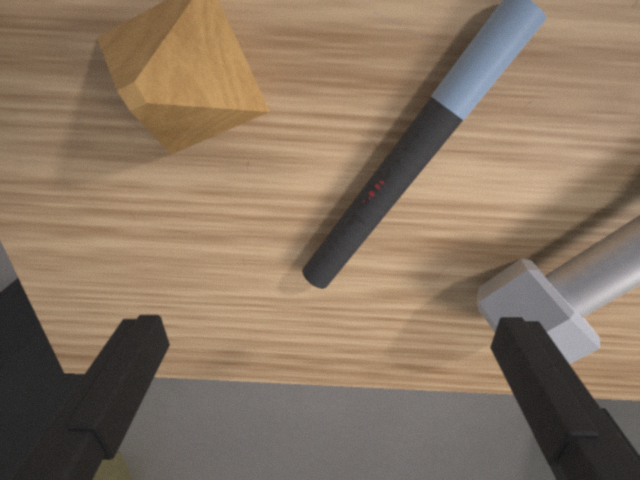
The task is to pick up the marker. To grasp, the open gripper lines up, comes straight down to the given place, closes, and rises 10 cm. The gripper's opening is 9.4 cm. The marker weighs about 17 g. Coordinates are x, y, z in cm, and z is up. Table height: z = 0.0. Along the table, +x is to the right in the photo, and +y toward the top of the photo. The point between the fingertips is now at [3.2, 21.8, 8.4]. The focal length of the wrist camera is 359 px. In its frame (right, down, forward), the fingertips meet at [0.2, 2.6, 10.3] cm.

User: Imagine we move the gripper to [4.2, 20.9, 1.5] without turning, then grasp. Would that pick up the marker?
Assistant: No

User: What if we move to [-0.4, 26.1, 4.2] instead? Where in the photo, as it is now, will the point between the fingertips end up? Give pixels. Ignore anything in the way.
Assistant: [221, 140]

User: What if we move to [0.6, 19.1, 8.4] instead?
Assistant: [249, 390]
